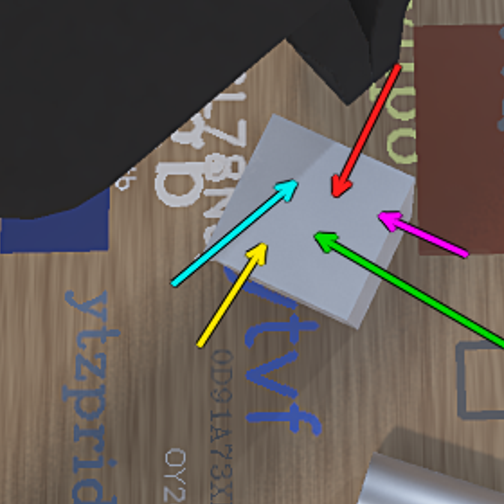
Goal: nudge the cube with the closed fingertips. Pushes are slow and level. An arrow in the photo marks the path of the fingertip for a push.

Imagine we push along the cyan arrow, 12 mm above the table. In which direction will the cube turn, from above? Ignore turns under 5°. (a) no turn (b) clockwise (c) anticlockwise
b
